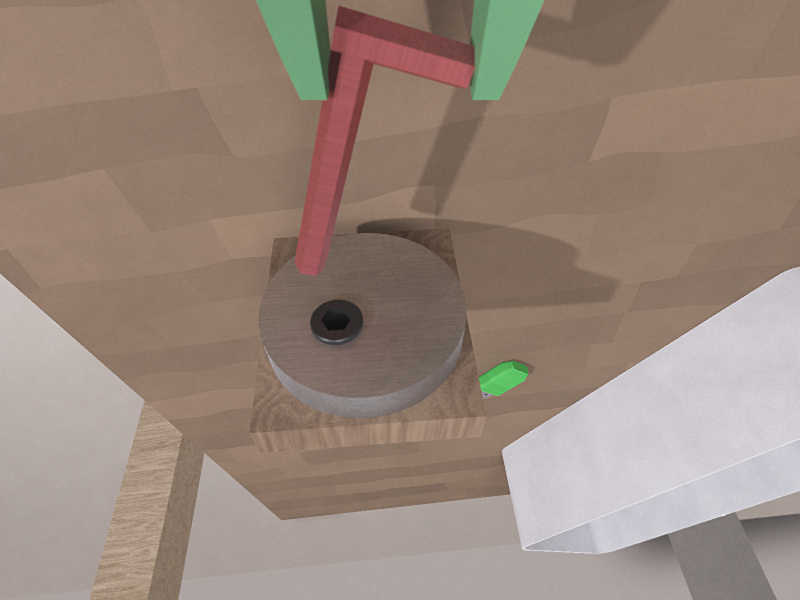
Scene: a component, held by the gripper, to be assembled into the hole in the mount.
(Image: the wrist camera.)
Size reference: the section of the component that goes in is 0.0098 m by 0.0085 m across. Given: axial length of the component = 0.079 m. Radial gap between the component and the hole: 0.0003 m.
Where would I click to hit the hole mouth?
(336, 319)
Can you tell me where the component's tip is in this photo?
(309, 266)
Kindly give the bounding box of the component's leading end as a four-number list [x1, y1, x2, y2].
[297, 257, 321, 275]
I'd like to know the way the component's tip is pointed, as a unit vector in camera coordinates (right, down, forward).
[-0.27, 0.62, 0.74]
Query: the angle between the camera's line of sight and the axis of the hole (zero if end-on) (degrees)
37
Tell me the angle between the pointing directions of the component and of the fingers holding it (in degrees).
17
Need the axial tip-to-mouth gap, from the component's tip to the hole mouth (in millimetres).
14.1
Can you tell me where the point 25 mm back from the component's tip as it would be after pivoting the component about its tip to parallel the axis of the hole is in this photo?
(296, 207)
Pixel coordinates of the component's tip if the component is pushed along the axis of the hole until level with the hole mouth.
(315, 293)
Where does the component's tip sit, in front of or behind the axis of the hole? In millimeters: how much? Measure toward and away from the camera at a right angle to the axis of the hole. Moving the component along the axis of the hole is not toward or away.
12.8 mm behind
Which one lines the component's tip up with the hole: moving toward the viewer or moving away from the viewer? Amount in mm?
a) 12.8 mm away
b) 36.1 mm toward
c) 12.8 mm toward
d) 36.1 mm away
c
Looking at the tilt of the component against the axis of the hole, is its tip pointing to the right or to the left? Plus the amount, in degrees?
16° left
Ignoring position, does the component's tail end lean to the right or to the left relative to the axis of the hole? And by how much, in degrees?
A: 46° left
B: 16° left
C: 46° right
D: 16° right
D
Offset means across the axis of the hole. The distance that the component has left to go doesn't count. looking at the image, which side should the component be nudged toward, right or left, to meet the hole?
right
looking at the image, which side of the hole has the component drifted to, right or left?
left
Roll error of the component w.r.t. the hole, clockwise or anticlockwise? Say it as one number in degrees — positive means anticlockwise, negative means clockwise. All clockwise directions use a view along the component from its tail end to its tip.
-4
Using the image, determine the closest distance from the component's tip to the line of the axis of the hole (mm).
13.8
